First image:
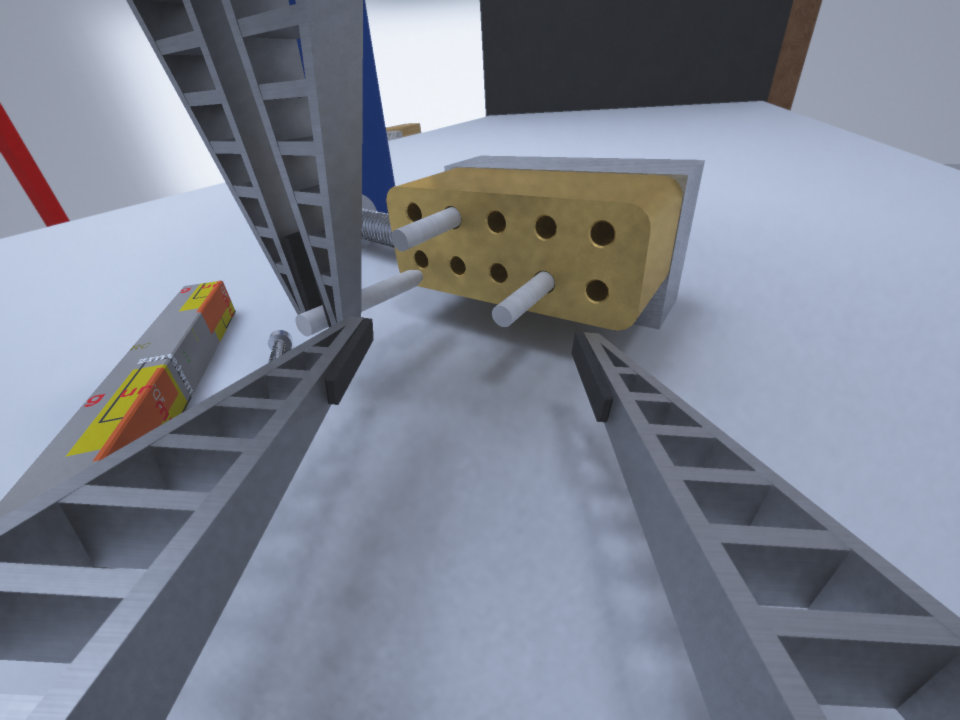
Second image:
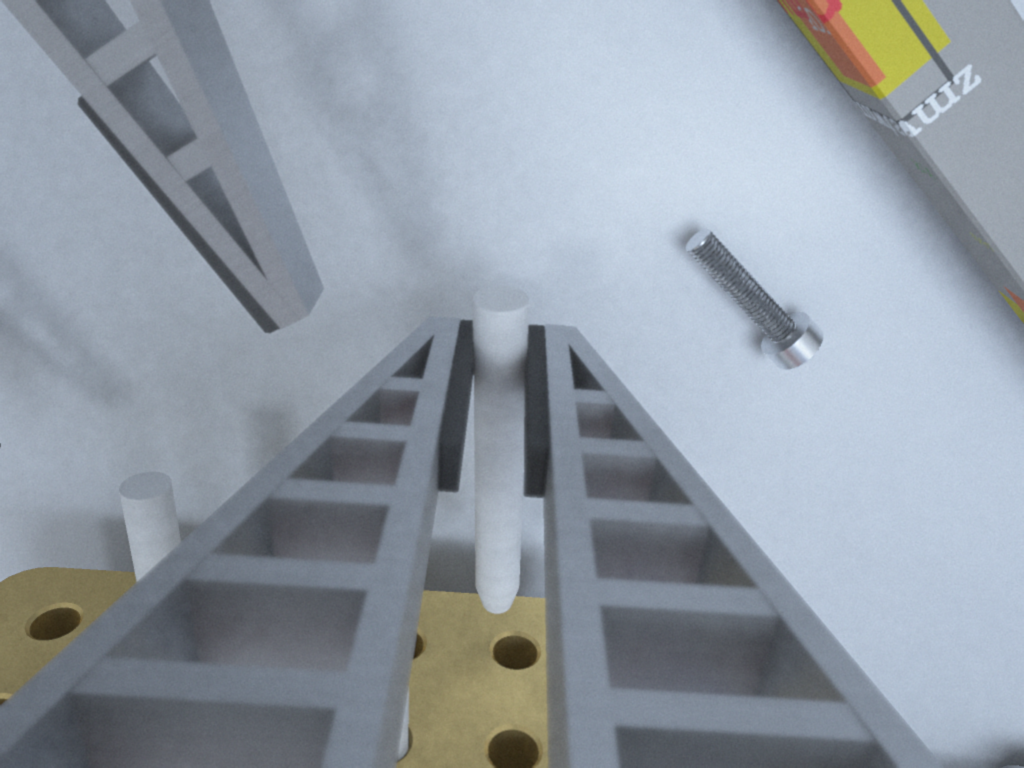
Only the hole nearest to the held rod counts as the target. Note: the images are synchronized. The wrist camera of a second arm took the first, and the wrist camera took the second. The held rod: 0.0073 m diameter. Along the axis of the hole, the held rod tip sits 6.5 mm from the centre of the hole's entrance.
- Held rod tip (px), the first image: x=418, y=275
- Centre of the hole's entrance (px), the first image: x=420, y=259
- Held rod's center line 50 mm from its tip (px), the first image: x=323, y=316
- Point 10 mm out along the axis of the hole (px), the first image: x=404, y=267
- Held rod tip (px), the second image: x=497, y=601
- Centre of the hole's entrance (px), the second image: x=515, y=649
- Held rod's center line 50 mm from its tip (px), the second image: x=500, y=350
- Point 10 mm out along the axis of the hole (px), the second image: x=519, y=605
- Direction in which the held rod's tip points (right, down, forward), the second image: [-0.02, 0.83, 0.55]
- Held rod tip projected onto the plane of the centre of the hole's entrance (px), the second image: x=495, y=629
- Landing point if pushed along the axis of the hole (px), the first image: x=428, y=270
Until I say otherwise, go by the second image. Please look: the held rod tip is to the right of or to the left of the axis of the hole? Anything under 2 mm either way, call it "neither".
Left
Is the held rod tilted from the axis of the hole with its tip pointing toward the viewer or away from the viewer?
Away
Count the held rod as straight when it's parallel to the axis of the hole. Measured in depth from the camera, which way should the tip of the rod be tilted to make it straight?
Toward the camera
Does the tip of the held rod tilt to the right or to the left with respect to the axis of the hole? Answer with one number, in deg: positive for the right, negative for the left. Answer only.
2.5
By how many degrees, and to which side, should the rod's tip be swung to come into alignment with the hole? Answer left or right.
2.5 degrees, left
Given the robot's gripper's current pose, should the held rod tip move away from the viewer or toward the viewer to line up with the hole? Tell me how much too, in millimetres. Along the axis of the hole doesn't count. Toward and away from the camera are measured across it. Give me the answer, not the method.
Toward, 4.1 mm
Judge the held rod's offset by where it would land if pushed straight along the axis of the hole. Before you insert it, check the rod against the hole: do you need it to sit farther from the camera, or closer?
Closer
